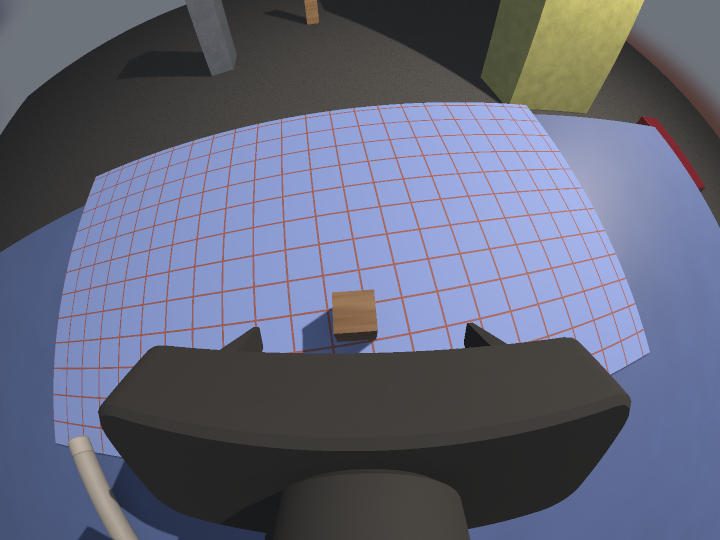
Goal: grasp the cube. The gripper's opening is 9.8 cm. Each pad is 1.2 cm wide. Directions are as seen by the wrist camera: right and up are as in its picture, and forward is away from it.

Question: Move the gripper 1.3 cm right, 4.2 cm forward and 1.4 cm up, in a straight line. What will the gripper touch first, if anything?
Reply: The table

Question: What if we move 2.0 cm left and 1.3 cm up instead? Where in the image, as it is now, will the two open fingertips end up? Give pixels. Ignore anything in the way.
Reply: (223, 308) and (425, 306)
